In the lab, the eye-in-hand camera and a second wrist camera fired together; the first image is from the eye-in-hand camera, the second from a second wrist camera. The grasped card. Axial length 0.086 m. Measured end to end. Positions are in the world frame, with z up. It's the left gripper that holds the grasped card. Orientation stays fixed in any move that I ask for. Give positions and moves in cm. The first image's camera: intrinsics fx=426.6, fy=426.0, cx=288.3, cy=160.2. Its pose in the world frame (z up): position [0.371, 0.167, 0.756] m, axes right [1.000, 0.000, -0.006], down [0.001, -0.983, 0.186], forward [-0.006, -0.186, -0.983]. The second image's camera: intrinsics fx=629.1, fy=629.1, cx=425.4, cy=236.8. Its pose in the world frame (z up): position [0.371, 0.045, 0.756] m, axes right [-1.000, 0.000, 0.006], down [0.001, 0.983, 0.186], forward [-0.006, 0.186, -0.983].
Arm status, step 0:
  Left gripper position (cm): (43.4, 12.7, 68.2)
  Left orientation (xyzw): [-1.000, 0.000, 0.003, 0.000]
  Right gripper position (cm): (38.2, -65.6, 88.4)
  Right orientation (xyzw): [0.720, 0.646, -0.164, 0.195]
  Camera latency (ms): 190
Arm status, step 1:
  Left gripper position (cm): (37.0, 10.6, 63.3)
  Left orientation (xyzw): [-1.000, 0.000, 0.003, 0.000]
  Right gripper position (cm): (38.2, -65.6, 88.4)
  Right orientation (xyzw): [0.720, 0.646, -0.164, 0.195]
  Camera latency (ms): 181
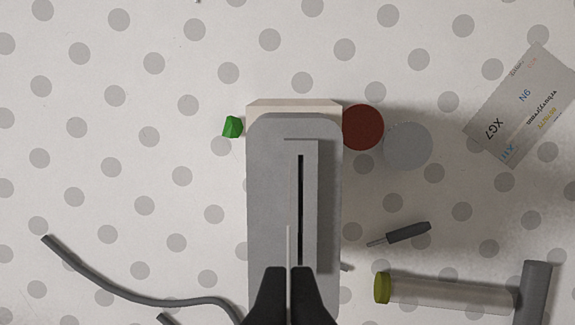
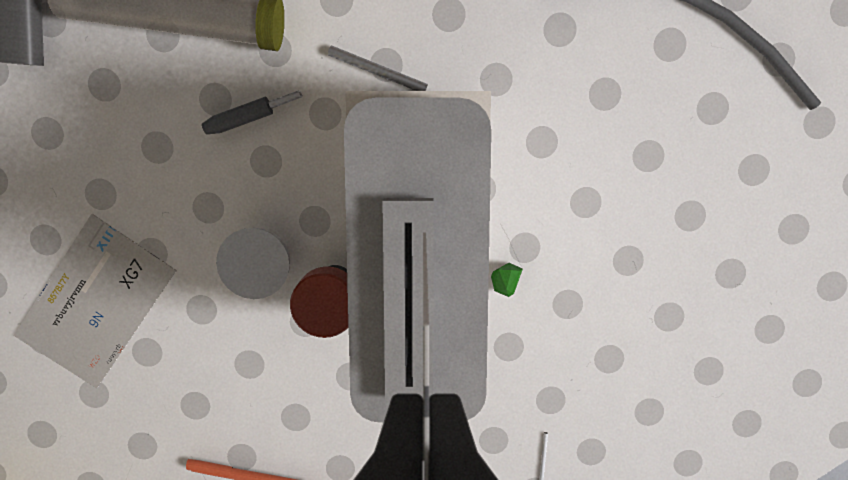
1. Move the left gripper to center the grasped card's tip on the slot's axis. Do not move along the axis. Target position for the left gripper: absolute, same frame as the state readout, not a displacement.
(37.5, 10.6, 63.3)
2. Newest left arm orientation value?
[-1.000, 0.000, 0.003, 0.000]
